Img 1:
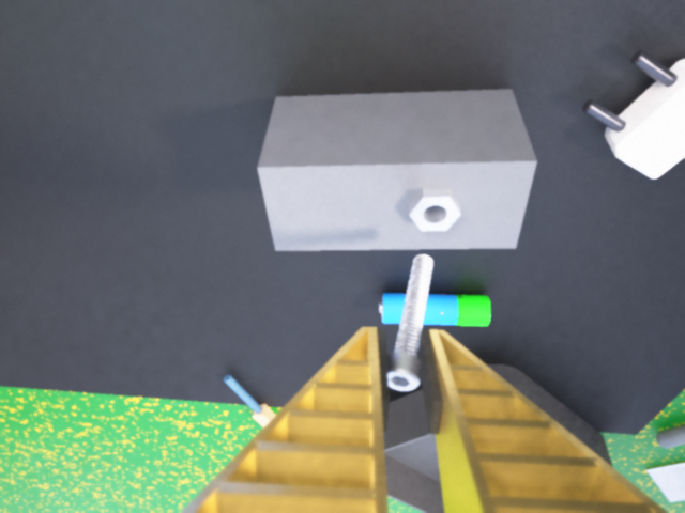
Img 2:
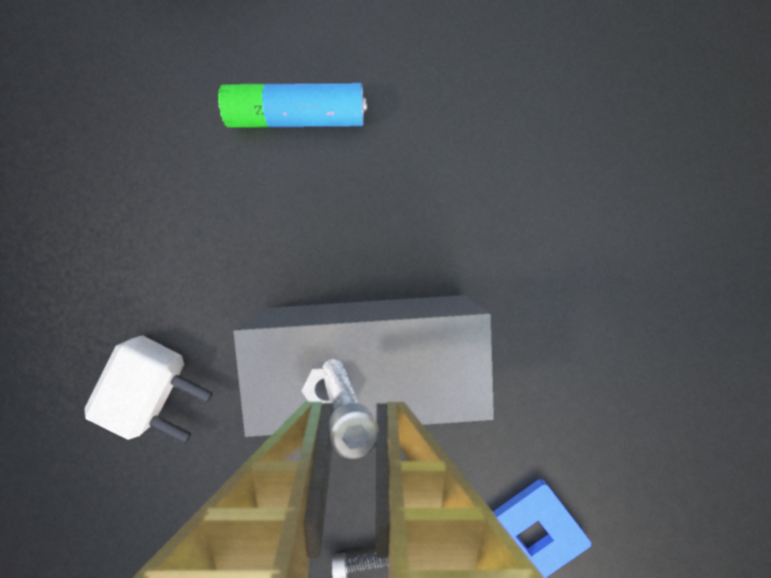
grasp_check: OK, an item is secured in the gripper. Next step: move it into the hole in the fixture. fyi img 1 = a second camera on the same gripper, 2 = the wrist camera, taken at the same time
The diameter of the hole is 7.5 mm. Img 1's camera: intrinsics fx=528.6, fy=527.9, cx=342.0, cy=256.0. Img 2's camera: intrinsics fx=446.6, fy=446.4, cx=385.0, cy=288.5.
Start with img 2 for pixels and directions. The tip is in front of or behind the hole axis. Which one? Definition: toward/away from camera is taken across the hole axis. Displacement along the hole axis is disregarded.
in front
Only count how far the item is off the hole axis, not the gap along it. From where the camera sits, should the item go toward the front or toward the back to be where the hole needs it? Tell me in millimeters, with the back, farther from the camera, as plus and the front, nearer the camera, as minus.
+10.3 mm
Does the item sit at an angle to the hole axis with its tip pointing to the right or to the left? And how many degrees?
left, 11°
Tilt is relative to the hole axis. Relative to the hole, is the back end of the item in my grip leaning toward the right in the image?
Yes
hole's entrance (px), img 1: [435, 214]
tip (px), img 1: [423, 261]
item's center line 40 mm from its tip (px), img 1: [401, 373]
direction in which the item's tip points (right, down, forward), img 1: [0.24, -0.70, 0.68]
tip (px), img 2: [332, 368]
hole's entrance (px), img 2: [326, 389]
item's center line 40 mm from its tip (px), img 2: [353, 431]
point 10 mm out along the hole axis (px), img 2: [322, 401]
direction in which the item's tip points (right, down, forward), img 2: [-0.22, -0.13, 0.97]
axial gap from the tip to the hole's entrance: 10.2 mm
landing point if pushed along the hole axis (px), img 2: [335, 358]
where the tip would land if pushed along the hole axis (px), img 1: [421, 237]
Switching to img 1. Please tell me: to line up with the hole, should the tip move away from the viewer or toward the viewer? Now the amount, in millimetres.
toward, 9.1 mm
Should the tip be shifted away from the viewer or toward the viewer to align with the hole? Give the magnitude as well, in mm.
toward, 9.1 mm
